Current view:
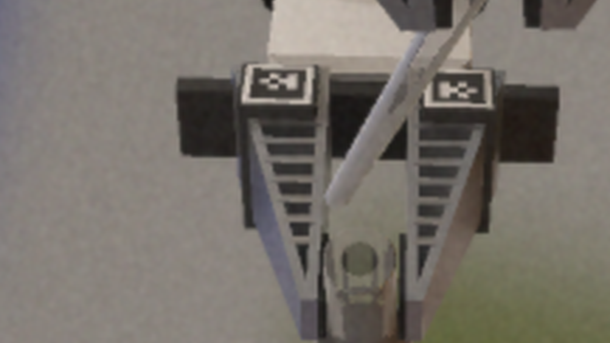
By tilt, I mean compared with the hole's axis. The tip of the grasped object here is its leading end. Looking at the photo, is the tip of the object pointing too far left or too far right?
It's pointing too far left.
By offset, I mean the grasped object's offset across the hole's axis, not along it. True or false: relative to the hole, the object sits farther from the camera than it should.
True
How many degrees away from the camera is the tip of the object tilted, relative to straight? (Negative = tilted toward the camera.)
14.0°
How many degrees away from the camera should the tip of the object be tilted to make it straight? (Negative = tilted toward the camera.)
-14.0°
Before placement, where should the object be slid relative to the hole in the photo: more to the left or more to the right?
It should be slid more to the right.
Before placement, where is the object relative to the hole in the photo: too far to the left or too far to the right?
It's too far to the left.
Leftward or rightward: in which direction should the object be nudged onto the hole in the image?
Rightward
